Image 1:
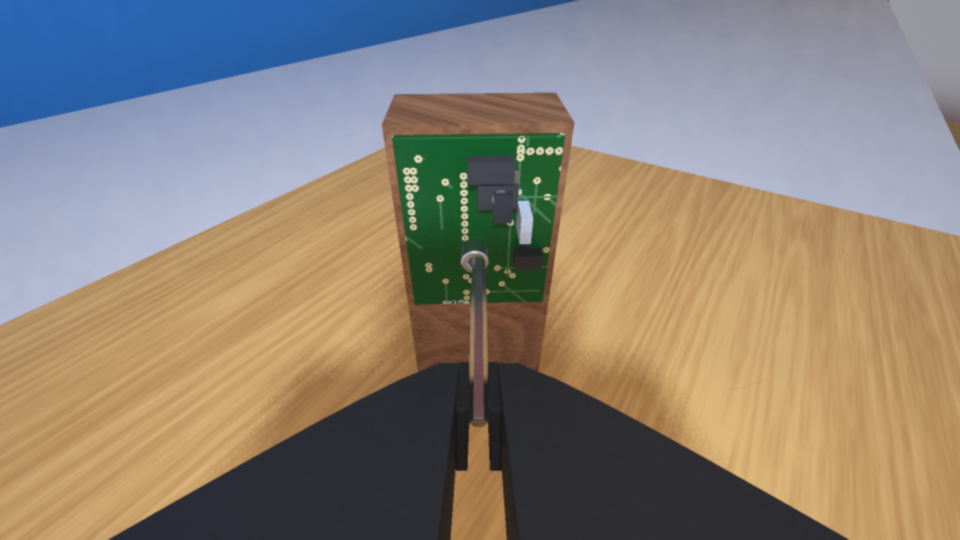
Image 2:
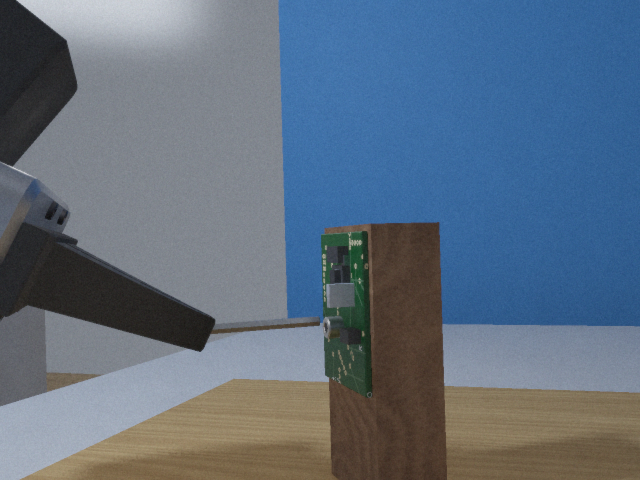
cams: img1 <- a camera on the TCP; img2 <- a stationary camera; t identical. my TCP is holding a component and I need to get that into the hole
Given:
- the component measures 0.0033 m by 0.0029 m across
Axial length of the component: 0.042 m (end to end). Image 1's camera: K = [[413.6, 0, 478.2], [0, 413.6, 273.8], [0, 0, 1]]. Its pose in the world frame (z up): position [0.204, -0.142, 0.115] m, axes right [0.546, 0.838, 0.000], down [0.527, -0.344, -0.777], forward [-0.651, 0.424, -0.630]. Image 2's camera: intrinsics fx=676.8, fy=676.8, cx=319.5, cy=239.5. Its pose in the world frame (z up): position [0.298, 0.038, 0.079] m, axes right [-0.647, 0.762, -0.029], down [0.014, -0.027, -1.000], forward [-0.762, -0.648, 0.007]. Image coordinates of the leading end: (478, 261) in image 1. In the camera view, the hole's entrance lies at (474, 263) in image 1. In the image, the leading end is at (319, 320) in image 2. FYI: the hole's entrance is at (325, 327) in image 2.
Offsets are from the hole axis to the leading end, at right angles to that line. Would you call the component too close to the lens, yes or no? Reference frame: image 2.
Yes
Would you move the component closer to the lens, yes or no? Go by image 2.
No
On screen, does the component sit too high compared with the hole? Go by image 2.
Yes
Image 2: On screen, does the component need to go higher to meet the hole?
No
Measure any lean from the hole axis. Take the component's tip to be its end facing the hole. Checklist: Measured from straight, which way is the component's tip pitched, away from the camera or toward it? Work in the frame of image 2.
The tip is pitched 2° toward the camera.
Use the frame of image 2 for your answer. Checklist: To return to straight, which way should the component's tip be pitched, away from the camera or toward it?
The tip should be pitched 2° away from the camera.
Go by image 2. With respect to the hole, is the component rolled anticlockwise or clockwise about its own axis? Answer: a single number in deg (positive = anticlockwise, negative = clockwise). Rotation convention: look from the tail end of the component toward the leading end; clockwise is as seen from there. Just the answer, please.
0
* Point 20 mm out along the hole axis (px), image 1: (477, 321)
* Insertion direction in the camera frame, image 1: [-0.04, -0.63, 0.78]
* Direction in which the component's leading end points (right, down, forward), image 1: [0.00, -0.64, 0.77]
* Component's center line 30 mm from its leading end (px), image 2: (222, 328)
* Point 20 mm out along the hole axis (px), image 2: (263, 332)
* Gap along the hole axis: 2.4 mm
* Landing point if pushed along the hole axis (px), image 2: (326, 320)
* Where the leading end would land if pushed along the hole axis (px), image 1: (478, 255)
